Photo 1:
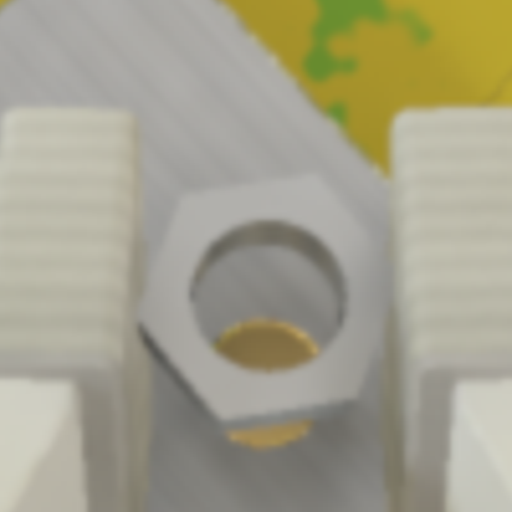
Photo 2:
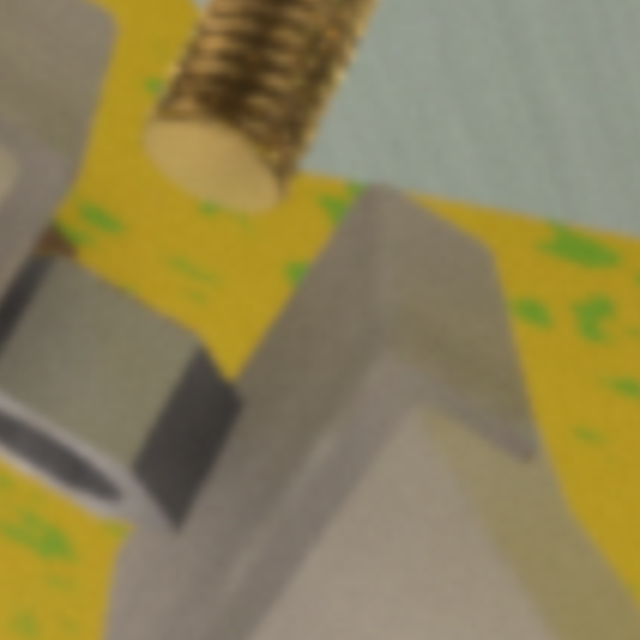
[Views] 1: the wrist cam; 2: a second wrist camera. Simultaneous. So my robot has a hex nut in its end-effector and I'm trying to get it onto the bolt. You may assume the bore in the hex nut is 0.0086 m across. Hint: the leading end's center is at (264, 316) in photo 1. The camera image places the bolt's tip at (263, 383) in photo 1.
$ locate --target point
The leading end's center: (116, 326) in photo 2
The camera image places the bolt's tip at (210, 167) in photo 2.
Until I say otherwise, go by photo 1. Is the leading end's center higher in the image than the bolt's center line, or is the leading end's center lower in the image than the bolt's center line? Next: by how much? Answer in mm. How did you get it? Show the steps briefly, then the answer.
Leading end at (264, 316), bolt at (263, 383)
Gap along the axis ≈ 7.9 mm
Pushed straight on, it lands at (264, 322)
Its miss has a component of 60.6 px up in the image
Scale that way ≈ 16.27 px/mm
Offset = 60.6 / 16.27 = 3.7 mm
Answer: Higher, 3.7 mm
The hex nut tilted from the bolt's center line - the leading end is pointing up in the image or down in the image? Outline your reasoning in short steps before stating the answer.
Leading end at (264, 316)
10 mm back along its center line: (271, 285)
If it were straight, that would be at (263, 308)
The difference has a component of 22.8 px up in the image
At about 18.59 px/mm, that's 22.8 / 18.59 = 1.2 mm
Its rear end leans asin(1.2 / 10) = 7° that way, so its leading end points down in the image
Answer: Down
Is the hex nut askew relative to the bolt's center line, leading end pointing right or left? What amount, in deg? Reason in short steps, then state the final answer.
Leading end at (264, 316)
10 mm back along its center line: (271, 285)
If it were straight, that would be at (263, 308)
The difference has a component of 7.5 px right
At about 18.88 px/mm, that's 7.5 / 18.88 = 0.4 mm
Its rear end leans asin(0.4 / 10) = 2° that way, so its leading end points left
Answer: Left, 2°
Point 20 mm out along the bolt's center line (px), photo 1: (263, 376)
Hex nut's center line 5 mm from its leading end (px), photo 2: (62, 418)
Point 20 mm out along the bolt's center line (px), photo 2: (22, 545)
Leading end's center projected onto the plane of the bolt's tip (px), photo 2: (184, 190)
